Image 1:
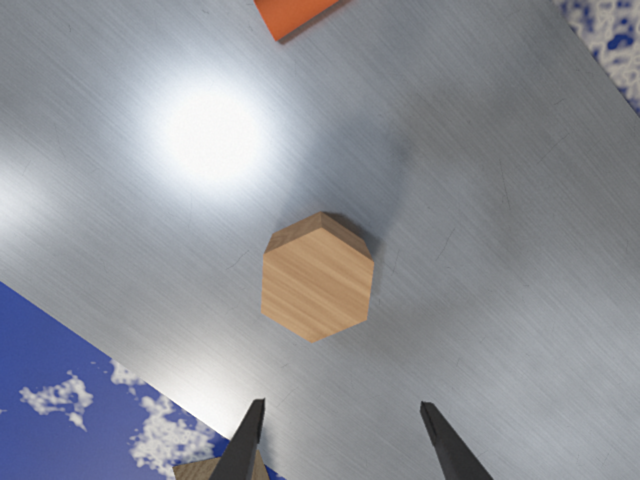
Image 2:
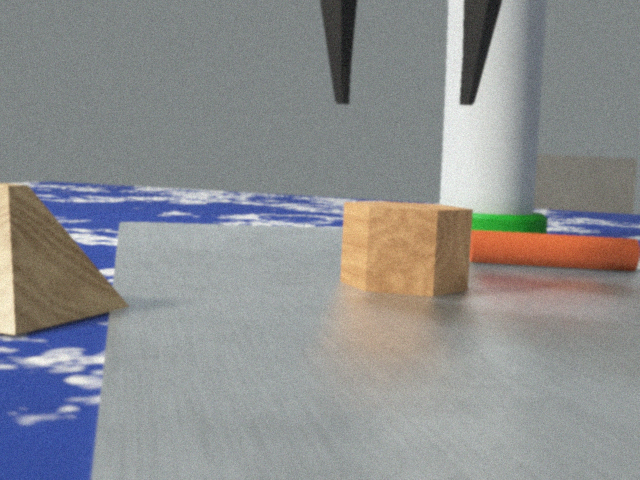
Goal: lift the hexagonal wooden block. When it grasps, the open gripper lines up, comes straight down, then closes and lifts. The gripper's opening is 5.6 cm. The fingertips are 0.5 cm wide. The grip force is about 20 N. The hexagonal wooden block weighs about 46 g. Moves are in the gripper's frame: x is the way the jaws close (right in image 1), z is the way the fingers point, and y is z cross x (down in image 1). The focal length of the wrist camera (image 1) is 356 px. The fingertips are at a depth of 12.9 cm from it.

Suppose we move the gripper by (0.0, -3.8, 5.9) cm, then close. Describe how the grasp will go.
A finger hits the hexagonal wooden block on the way in.
